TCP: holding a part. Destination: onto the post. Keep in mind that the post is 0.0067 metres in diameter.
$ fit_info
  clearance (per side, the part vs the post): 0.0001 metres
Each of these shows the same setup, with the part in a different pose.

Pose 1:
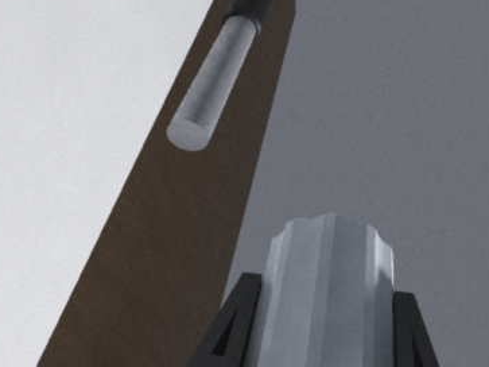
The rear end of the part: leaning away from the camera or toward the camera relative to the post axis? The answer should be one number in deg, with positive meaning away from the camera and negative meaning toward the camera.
0
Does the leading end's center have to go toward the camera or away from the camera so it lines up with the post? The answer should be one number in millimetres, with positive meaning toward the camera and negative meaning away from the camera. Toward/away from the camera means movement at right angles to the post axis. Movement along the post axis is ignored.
18.8
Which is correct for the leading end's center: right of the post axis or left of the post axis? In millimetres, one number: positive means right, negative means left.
28.0
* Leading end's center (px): (331, 250)
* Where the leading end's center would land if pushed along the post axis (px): (332, 242)

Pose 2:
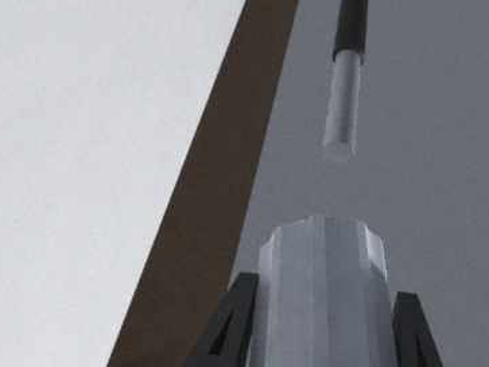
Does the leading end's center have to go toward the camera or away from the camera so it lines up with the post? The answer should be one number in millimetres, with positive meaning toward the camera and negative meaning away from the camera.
3.2
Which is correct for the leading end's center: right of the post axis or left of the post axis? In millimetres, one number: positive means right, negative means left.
-1.0
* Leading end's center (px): (321, 249)
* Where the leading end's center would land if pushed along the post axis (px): (331, 161)

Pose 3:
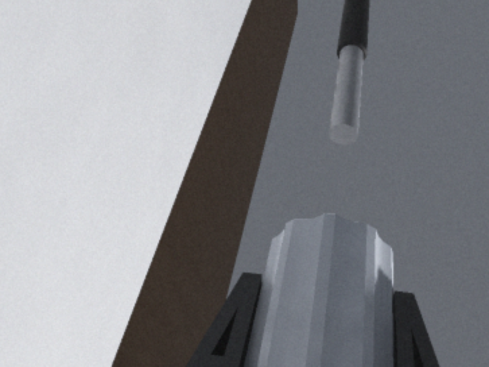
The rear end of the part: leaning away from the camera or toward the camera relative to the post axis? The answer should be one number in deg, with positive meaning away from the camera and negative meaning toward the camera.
0
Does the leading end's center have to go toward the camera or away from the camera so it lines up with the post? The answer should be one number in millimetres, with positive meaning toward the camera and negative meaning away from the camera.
0.0
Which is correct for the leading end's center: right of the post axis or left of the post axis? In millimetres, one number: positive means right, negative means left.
0.0
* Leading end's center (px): (331, 250)
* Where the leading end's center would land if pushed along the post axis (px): (343, 134)

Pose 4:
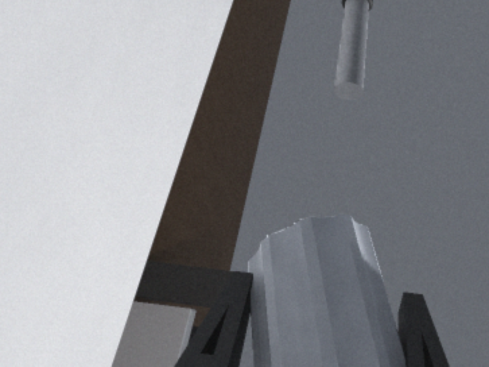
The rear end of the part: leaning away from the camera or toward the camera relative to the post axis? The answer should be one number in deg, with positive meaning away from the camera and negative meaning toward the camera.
-8
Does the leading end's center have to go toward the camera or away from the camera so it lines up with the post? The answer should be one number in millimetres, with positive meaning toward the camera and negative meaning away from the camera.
2.8
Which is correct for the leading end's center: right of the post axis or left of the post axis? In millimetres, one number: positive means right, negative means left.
-3.9
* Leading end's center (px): (310, 248)
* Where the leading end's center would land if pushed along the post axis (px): (330, 96)

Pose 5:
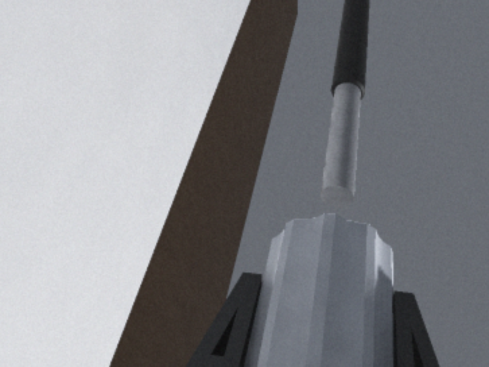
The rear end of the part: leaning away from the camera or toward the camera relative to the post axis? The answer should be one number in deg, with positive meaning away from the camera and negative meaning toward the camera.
0
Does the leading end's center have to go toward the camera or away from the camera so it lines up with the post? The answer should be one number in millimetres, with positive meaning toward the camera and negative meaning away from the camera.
0.1
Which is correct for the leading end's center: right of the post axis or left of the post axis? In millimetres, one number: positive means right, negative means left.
0.0
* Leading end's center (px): (331, 250)
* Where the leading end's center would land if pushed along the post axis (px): (337, 197)

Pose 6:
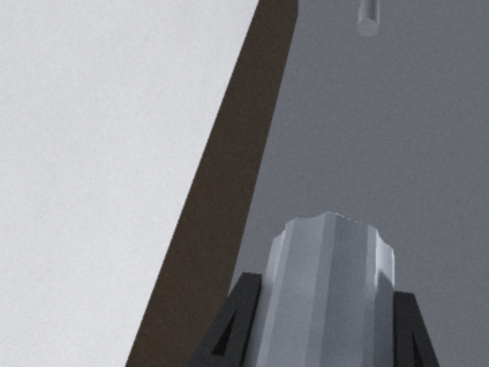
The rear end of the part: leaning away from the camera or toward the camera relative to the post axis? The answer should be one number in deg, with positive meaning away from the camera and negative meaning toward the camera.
-2
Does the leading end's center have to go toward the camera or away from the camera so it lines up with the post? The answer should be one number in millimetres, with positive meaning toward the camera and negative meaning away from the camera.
0.5
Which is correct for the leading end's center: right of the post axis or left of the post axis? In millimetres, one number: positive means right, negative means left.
-4.2
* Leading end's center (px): (332, 251)
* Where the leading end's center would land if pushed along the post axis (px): (354, 28)
